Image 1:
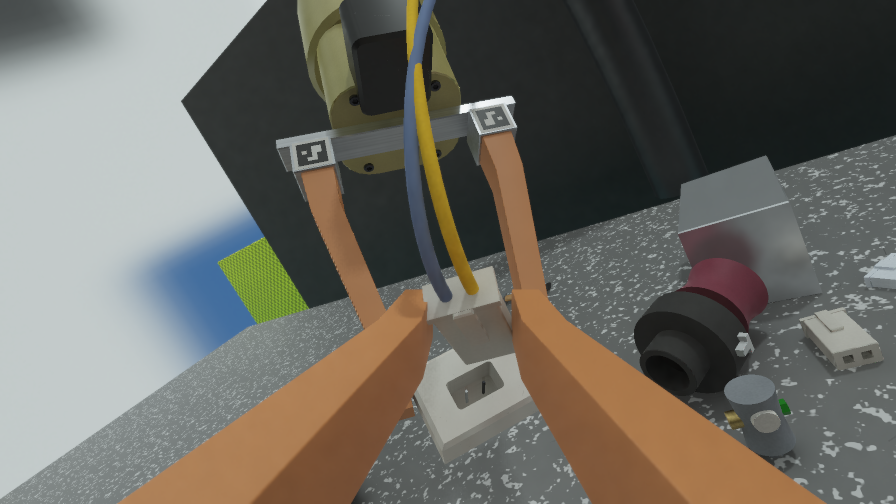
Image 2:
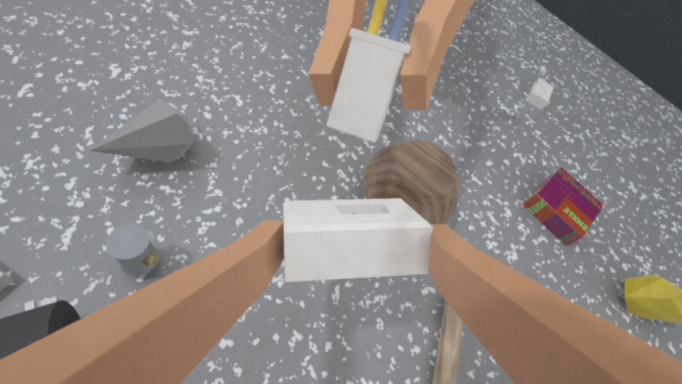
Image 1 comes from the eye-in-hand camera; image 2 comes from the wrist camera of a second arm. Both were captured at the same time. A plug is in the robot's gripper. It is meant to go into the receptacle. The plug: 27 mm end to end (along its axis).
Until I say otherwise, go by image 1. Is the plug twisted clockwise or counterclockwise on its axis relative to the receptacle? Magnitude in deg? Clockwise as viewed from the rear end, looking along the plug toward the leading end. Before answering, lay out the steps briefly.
Across its leading end, its midline runs from (462, 350) to (517, 336)
Matched to the receptacle, that would run from (465, 359) to (514, 327)
So it's rolled about 21° clockwise
Answer: clockwise, 21 deg

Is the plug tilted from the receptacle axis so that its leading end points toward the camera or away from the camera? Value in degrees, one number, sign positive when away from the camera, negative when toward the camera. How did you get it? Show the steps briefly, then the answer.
Leading end at (490, 343)
20 mm back along its center line: (468, 308)
If it were straight, that would be at (492, 304)
The difference has a component of 2.9 px toward the camera
At about 3.84 px/mm, that's 2.9 / 3.84 = 0.8 mm
Its rear end leans asin(0.8 / 20) = 2° that way, so its leading end points away from the camera
Answer: +2

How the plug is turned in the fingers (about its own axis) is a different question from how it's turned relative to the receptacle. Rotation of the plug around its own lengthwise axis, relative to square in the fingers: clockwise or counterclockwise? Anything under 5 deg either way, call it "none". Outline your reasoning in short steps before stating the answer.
Across its leading end, its midline runs from (462, 350) to (517, 336)
Square in the fingers, that would run from (462, 346) to (518, 340)
So it's rolled about 9° counterclockwise
Answer: counterclockwise

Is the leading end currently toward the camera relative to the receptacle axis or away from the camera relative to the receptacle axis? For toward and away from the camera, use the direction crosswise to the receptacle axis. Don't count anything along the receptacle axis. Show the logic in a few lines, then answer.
Image 1: leading end at (490, 343), receptacle at (475, 384)
Image 2: leading end at (352, 133), receptacle at (363, 208)
Let g be the gap along the axis, d the offset away from image 1's camera, and s the offset to the right in image 1
s ≈ 3.8 mm
In image 1 it looks 10.2 mm out along the axis: 0.36 g + 0.93 d - 0.03 s = 10.2
In image 2 it looks 22.3 mm out along the axis: 0.95 g - 0.3 d + 0.1 s = 22.3
Solving: g = 23.7 mm, d = 1.9 mm
Answer: away

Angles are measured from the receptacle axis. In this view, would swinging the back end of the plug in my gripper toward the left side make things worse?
Yes

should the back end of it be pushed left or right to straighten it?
right

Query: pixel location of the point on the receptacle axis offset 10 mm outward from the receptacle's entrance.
(475, 371)

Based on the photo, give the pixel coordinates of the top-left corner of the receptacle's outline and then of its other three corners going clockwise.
(444, 383), (489, 359), (505, 385), (459, 410)

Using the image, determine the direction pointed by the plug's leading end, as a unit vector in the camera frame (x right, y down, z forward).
[0.31, 0.57, 0.76]

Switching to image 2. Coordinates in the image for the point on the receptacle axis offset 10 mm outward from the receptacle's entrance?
(364, 178)

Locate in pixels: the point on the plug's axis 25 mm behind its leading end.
(379, 46)

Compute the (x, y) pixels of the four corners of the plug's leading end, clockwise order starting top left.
(325, 126), (332, 123), (377, 139), (374, 143)

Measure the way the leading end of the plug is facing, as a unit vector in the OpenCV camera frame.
[-0.29, 0.91, 0.30]

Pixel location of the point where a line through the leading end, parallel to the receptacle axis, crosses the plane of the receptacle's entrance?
(349, 209)

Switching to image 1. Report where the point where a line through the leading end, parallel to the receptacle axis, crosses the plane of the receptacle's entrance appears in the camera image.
(488, 378)
